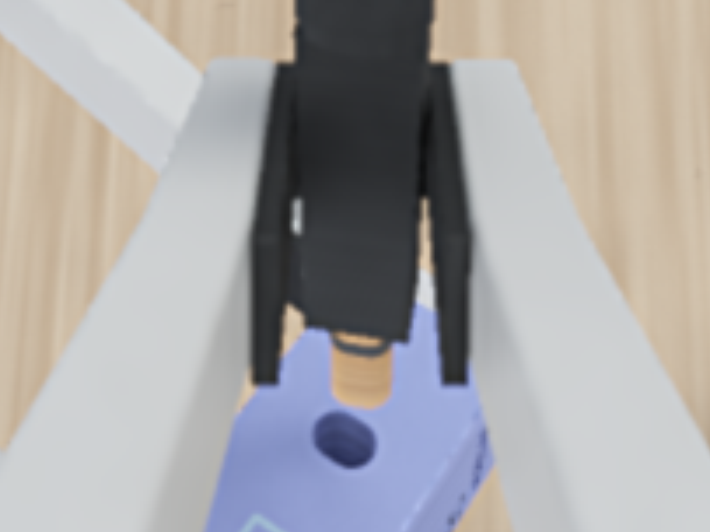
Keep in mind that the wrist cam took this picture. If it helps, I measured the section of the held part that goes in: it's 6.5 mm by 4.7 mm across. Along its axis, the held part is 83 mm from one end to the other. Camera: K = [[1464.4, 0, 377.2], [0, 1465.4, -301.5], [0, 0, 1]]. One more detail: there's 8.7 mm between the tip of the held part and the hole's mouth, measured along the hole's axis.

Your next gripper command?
Swing the held part's back end 5.9 degrees further from the camera, pivoting on its tip. Roll it 23.9 degrees clockwise, as seen from its back end. Shift the held part 1.4 mm to the left. Then guide it straight in.

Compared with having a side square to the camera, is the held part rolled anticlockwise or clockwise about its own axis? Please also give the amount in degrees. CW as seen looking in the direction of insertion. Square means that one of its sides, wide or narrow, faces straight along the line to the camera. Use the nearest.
clockwise, 9.6 degrees

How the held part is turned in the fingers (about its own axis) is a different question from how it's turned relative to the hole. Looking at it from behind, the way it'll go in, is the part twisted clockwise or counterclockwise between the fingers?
clockwise

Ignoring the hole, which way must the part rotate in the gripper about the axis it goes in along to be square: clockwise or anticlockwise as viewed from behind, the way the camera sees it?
anticlockwise
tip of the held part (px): (361, 386)
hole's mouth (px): (344, 439)
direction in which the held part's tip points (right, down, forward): [-0.01, 0.80, 0.61]
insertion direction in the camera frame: [-0.05, 0.85, 0.52]
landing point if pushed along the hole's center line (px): (358, 436)
